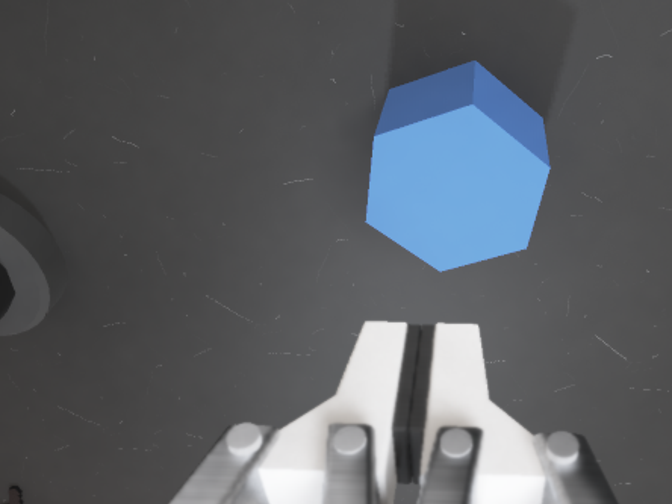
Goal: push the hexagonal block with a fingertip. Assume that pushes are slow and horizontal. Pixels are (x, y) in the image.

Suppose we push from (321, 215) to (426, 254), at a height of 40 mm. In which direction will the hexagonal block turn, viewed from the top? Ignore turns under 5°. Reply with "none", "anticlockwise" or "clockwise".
anticlockwise
